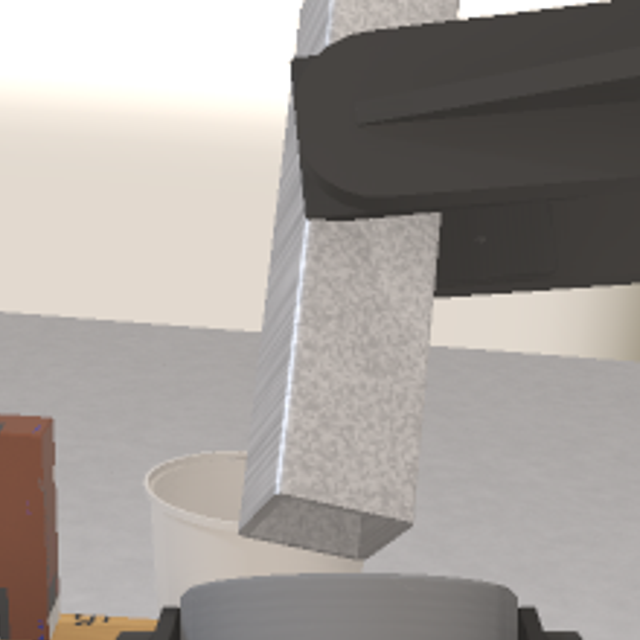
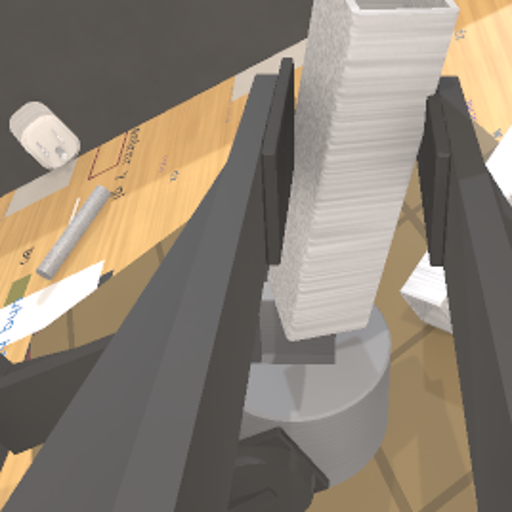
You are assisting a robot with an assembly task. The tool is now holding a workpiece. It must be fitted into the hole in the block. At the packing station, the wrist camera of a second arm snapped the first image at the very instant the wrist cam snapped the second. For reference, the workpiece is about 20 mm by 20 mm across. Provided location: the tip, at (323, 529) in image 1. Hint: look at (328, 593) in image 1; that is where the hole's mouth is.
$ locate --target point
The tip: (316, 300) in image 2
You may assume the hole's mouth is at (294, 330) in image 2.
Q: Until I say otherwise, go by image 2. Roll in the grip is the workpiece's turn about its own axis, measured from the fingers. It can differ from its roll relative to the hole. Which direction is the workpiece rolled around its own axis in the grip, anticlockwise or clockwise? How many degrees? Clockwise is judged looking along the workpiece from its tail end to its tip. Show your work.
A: Across its tip, its midline runs from (276, 306) to (355, 293)
Square in the fingers, that would run from (275, 295) to (357, 305)
So it's rolled about 20° anticlockwise
=> Anticlockwise, 20°
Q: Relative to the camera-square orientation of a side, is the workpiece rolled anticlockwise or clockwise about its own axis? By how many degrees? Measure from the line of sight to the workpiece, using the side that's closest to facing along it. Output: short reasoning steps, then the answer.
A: Across its tip, its midline runs from (276, 306) to (355, 293)
Square to the camera, that would run from (276, 290) to (357, 309)
So it's rolled about 27° anticlockwise
=> Anticlockwise, 27°
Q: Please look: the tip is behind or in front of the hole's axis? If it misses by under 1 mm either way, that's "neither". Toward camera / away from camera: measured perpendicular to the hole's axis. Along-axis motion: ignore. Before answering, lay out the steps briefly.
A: Image 2: tip at (316, 300), hole at (294, 330)
Image 1: tip at (323, 529), hole at (328, 593)
Let g be the gap along the axis, d the offset away from image 2's camera, and s the offset to the right in image 2
s ≈ 5.6 mm
In image 2 it looks 6.7 mm out along the axis: 0.68 g + 0.74 d - 0.01 s = 6.7
In image 1 it looks 9.0 mm out along the axis: 0.99 g + 0.01 d - 0.12 s = 9.0
Solving: g = 9.8 mm, d = 0.2 mm
=> neither
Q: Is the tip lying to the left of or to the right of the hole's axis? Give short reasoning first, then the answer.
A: Tip at (316, 300), hole at (294, 330)
Gap along the axis ≈ 9.7 mm
Pushed straight in, it lands at (317, 328)
Its miss has a component of 22.7 px to the right
Scale that way ≈ 4.06 px/mm
Offset = 22.7 / 4.06 = 5.6 mm
=> Right
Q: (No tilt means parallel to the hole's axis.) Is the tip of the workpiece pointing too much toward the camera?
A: No
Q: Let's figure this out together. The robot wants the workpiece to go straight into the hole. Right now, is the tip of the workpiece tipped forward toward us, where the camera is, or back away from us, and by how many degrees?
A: Back away from us, 6 degrees.
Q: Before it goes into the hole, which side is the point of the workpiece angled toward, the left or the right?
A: It's angled toward the left.
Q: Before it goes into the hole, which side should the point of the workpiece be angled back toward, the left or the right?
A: It should be angled back toward the right.
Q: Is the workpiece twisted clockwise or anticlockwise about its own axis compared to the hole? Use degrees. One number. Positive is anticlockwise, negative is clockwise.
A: +20
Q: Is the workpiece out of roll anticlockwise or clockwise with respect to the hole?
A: Anticlockwise
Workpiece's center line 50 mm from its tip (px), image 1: (356, 209)
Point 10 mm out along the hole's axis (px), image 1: (328, 520)
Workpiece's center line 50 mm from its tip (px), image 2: (352, 143)
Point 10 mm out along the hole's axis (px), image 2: (293, 301)
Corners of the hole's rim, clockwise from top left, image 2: (258, 300), (337, 300), (334, 364), (248, 363)
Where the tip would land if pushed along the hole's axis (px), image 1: (323, 598)
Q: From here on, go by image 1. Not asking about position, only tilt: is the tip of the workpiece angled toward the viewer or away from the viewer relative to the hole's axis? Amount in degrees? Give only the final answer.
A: Toward, 10°
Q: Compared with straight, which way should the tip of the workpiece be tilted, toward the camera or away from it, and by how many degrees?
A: Away from the camera, 10°
